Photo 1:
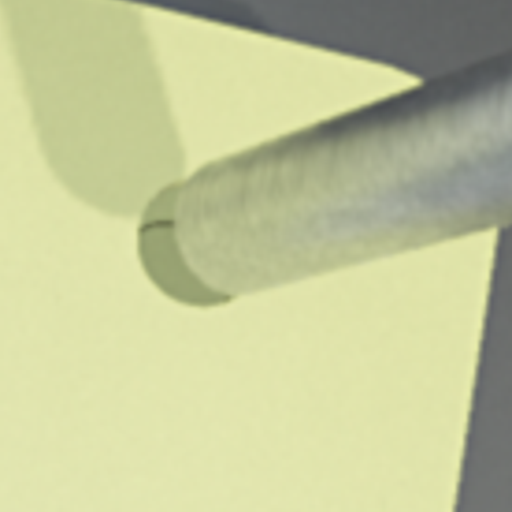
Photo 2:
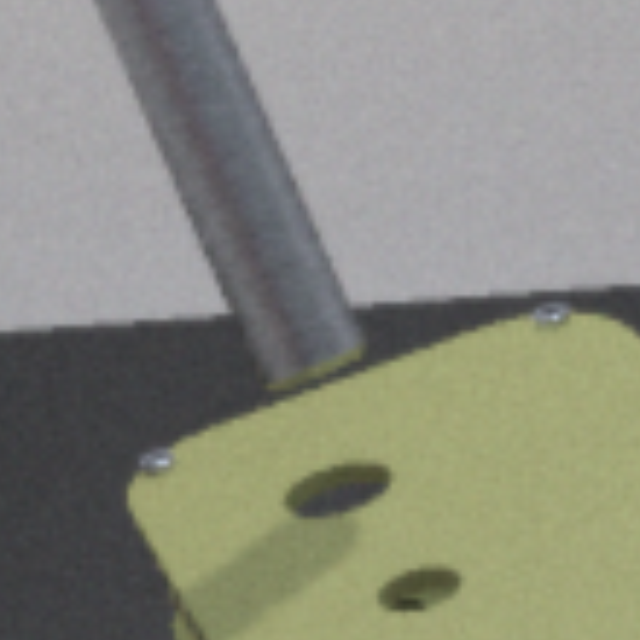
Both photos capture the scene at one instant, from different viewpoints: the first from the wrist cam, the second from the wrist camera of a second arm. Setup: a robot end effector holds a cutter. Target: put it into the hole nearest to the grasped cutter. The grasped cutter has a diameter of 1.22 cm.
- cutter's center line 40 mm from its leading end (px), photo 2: (172, 40)
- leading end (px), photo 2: (318, 374)
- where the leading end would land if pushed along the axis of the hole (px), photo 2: (351, 482)
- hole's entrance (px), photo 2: (337, 489)
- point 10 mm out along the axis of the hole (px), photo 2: (313, 410)
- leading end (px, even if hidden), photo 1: (227, 228)
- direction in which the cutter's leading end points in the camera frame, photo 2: [0.39, 0.92, -0.04]
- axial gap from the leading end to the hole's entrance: 13.7 mm
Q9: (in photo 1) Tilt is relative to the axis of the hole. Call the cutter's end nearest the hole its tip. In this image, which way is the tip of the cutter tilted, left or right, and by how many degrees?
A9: Left, 21 degrees
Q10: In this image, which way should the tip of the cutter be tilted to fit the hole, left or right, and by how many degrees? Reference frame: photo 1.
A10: Right, 21 degrees
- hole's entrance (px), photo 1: (202, 241)
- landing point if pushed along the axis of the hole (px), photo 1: (201, 260)
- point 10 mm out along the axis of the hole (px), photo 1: (220, 218)
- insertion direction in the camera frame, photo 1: [-0.25, 0.32, 0.91]
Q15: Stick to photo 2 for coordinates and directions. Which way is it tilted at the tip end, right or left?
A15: right
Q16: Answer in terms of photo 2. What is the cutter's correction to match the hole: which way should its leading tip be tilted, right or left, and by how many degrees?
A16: Left, 6 degrees
